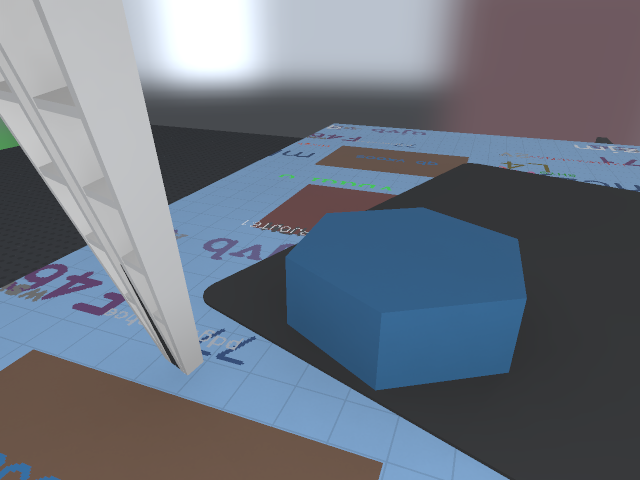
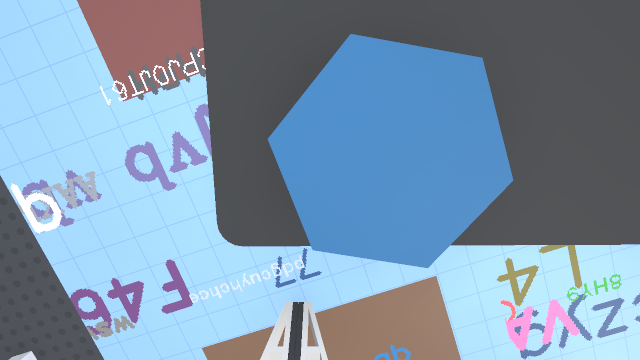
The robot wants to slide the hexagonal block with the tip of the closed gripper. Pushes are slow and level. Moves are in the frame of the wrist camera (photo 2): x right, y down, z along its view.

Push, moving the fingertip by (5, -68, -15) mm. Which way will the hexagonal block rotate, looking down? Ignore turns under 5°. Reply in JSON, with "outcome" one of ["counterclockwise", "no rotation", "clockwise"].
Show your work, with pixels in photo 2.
The push goes from (298, 306) to (307, 161).
In photo 2, it goes mostly up.
The center of mass is at (384, 154). Projected to the push's height, it's at (380, 151).
The push's line passes left of the center of mass.
Pushing up, left of the center of mass, turns it clockwise.
Answer: {"outcome": "clockwise"}
